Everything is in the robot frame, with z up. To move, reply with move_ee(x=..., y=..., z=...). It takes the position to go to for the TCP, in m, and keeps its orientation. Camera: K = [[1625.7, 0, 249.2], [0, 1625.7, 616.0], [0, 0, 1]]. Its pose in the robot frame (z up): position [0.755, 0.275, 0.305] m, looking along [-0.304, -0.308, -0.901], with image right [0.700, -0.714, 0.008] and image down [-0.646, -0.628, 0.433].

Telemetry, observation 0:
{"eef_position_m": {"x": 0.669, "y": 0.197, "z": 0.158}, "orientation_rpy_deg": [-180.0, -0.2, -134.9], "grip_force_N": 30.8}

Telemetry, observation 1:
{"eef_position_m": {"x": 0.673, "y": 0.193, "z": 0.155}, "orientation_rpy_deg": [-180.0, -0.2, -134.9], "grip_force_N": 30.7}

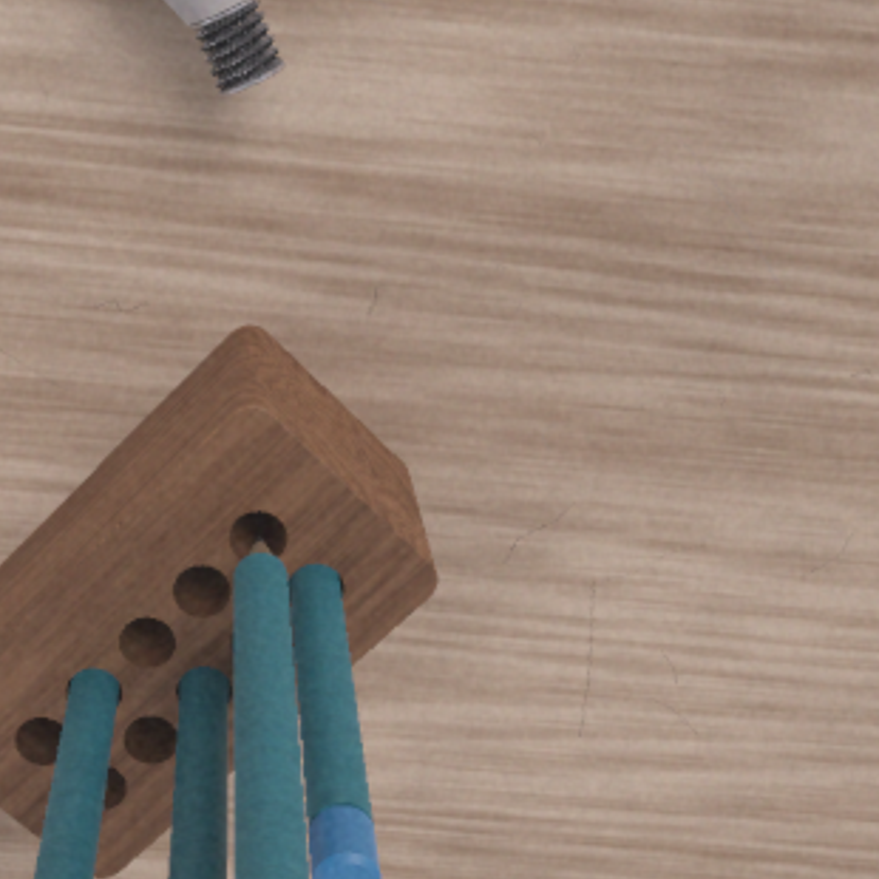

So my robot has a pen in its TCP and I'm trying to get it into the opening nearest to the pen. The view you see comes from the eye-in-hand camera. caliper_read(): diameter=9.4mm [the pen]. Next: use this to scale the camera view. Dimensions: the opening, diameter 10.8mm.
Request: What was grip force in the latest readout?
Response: 30.7 N

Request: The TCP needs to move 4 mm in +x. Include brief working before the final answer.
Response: Now at {"x": 0.673, "y": 0.193, "z": 0.155}
Move by {"x": 0.004, "y": 0.000, "z": 0.000}
x: 0.673 + 0.004 = 0.677
y: 0.193 + 0.000 = 0.193
z: 0.155 + 0.000 = 0.155
So: move_ee(x=0.677, y=0.193, z=0.155)
